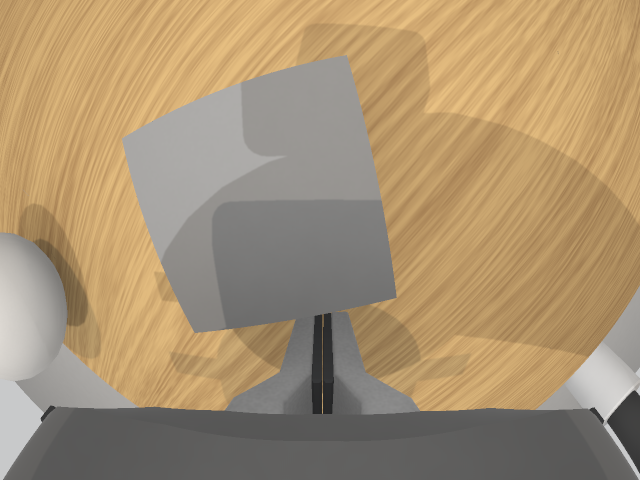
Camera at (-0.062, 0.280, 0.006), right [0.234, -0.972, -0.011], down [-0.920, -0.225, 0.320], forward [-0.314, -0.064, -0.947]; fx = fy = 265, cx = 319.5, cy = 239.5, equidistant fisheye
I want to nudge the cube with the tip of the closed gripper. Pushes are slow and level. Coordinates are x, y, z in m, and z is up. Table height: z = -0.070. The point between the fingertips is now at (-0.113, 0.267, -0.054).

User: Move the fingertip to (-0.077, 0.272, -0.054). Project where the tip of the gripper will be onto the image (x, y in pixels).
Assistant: (340, 223)

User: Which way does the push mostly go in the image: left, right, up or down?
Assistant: up

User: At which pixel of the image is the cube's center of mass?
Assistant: (273, 194)

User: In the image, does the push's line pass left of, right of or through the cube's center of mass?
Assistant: Right of it

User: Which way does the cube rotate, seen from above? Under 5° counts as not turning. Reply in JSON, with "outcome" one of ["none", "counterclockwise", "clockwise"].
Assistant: {"outcome": "counterclockwise"}

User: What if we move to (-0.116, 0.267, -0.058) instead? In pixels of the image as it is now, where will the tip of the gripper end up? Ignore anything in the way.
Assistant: (320, 343)

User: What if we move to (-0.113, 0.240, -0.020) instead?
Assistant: (439, 448)

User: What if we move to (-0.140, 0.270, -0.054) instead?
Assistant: (296, 396)

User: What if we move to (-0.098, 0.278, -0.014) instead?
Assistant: (274, 431)
